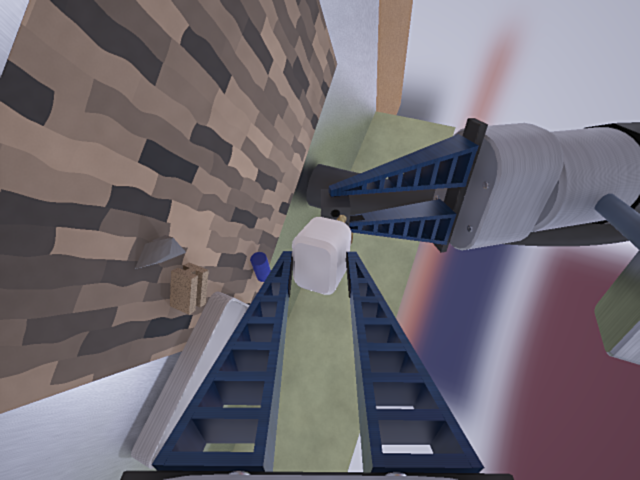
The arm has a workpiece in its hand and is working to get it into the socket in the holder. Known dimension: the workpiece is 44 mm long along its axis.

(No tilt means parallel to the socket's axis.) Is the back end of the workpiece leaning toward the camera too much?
Yes
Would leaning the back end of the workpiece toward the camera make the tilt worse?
Yes
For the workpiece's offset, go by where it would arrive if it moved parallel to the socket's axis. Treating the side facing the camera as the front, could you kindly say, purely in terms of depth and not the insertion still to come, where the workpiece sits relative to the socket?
In front of it
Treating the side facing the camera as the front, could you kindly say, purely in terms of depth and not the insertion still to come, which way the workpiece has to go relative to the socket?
Toward the back
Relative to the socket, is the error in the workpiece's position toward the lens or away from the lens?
Toward the lens
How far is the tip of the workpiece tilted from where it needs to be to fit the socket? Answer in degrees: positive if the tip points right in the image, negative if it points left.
+22°
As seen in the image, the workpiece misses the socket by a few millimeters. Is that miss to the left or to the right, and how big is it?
To the right, 4.0 mm
